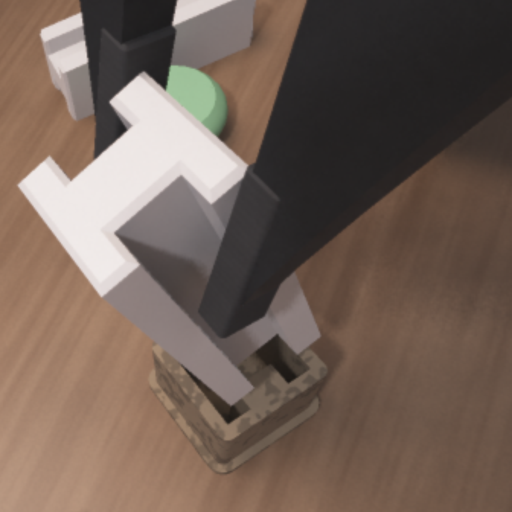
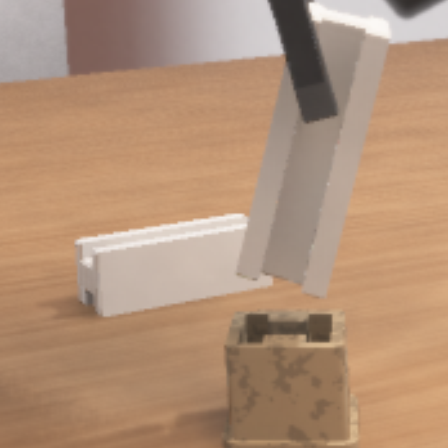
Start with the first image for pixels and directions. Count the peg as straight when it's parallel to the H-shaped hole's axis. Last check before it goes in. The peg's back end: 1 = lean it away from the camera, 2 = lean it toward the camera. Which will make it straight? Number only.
1
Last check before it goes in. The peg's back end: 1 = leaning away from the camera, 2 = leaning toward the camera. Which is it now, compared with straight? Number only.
2
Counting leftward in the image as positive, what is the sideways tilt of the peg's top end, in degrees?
15°
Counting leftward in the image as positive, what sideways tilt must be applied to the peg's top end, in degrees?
-15°
